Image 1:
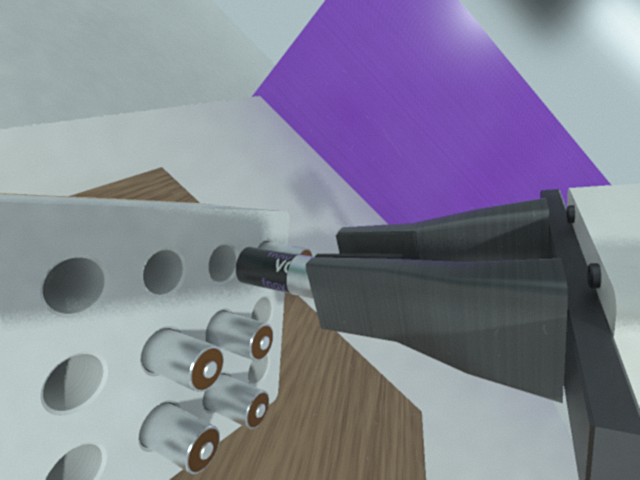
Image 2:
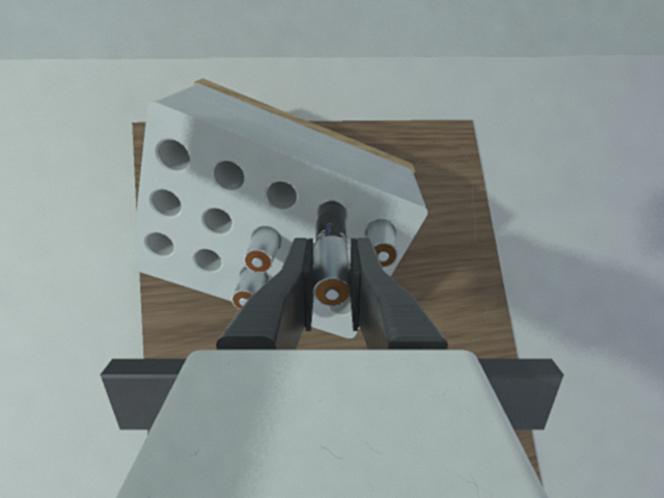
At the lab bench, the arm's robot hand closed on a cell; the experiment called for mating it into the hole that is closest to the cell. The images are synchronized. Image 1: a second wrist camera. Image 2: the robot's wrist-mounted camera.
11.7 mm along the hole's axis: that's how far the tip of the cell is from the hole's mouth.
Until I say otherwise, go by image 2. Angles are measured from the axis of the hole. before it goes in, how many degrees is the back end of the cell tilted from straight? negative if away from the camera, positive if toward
-2.0°
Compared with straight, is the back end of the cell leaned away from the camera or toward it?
Away from the camera
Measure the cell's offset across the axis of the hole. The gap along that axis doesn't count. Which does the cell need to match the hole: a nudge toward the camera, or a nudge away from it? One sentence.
It needs a nudge away from the camera.
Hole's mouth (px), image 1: (224, 263)
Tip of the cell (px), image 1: (246, 264)
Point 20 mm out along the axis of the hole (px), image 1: (264, 271)
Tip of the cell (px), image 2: (330, 223)
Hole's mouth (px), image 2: (332, 215)
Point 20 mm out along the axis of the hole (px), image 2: (329, 234)
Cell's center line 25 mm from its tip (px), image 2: (331, 253)
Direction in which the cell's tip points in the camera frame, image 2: [-0.01, -0.57, 0.82]
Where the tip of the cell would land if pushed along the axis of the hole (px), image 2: (332, 212)
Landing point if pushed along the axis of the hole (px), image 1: (223, 260)
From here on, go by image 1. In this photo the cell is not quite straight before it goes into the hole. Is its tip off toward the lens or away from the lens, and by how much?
Toward the lens, 4.4°
